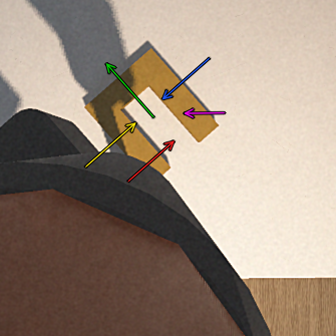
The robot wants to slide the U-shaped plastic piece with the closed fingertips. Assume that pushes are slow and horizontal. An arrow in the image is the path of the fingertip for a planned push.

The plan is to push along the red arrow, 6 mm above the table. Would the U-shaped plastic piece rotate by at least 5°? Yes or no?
Yes
